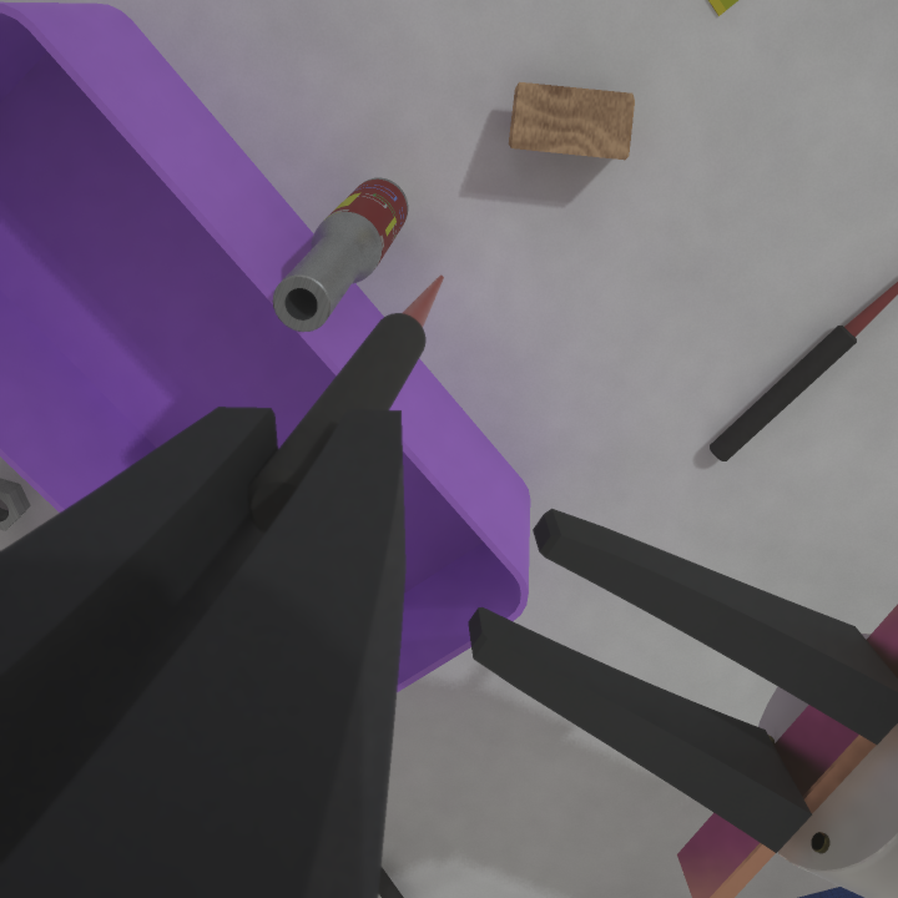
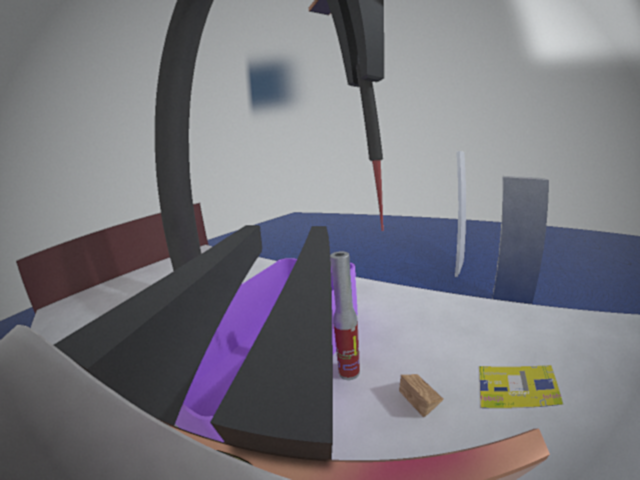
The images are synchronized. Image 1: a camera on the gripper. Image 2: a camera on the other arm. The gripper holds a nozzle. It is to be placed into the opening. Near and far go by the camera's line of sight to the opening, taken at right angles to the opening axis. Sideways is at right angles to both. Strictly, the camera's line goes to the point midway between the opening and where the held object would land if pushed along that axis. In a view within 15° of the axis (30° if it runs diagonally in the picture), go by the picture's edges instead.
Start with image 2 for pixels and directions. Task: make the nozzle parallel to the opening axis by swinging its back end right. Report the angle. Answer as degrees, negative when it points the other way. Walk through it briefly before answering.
Leading end at (382, 230)
50 mm back along its center line: (375, 153)
If it were straight, that would be at (376, 152)
The difference has a component of 1.0 px left
At about 1.59 px/mm, that's 1.0 / 1.59 = 0.6 mm
Its back end leans asin(0.6 / 50) = 1° that way, so its leading end points right
=> 1
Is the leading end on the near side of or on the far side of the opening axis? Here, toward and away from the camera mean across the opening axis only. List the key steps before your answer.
Image 2: leading end at (382, 230), opening at (339, 254)
Image 1: leading end at (441, 277), opening at (301, 304)
Let g be the gap along the axis, d the offset away from image 2's camera, and s the offset to the right in image 2
s ≈ 31.4 mm
In image 2 it looks 12.6 mm out along the axis: 0.94 g + 0.34 d - 0.03 s = 12.6
In image 1 it looks 19.6 mm across the axis (right is positive): -0.99 d - 0.14 s = 19.6
Solving: g = 23.2 mm, d = -24.2 mm
=> Near side
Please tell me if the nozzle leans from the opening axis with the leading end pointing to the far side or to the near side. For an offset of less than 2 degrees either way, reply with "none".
Near side
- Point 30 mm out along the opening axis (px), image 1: (270, 342)
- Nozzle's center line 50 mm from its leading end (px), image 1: (395, 345)
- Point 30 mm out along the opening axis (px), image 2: (335, 216)
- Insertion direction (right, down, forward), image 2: [0.11, 0.96, 0.27]
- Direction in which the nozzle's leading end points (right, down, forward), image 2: [0.11, 0.97, 0.21]
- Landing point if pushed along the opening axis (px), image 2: (383, 263)
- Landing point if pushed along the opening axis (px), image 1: (450, 253)
